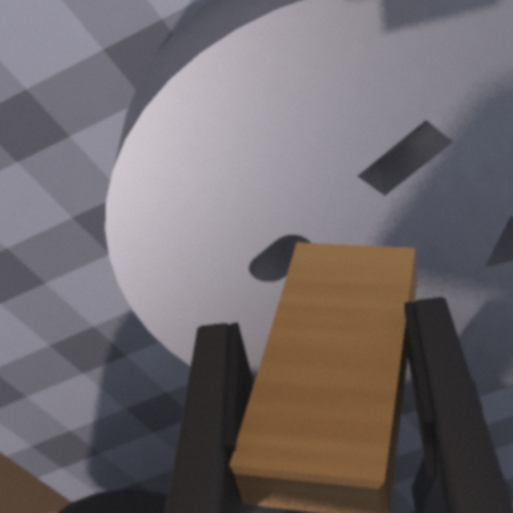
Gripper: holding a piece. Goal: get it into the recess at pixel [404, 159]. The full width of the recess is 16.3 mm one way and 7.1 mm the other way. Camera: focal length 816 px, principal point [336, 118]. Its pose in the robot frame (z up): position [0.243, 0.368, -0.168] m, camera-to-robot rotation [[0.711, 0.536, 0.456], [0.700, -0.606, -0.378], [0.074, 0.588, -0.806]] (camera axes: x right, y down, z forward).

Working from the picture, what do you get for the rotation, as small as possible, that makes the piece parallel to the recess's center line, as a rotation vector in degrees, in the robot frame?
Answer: [-9, 11, 0]
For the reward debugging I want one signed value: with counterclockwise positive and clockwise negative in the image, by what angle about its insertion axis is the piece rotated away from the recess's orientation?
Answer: -39.8°
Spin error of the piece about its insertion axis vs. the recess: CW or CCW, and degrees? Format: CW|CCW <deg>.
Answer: CW 39.8
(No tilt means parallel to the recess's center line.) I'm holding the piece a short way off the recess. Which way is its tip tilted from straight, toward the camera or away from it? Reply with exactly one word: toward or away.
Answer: away
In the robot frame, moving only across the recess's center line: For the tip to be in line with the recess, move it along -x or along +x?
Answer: +x
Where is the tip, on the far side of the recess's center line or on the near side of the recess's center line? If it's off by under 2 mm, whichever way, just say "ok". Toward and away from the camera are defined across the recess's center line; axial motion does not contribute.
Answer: Near side
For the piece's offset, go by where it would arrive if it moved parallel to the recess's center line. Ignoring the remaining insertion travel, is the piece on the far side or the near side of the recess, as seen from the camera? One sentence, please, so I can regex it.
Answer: It is on the near side.
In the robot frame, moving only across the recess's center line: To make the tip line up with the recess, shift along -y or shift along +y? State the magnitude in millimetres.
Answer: +y, 1 mm
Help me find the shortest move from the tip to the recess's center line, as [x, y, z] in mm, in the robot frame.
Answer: [14.8, 1.2, 0.0]
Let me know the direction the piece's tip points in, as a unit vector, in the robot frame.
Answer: [0.18, 0.16, -0.97]
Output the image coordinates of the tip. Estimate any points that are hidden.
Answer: [357, 260]
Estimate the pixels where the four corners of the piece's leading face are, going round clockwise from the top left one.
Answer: [301, 242], [411, 248], [413, 277], [306, 272]
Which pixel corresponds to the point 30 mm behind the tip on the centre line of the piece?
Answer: [314, 465]
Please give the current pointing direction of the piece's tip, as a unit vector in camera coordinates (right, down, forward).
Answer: [0.17, -0.57, 0.81]
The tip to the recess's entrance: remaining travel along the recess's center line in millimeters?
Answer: 32 mm
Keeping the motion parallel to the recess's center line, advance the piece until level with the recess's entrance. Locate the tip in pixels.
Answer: [339, 117]
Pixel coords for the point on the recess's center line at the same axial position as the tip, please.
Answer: [437, 304]
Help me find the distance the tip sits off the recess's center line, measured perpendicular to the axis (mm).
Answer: 15 mm
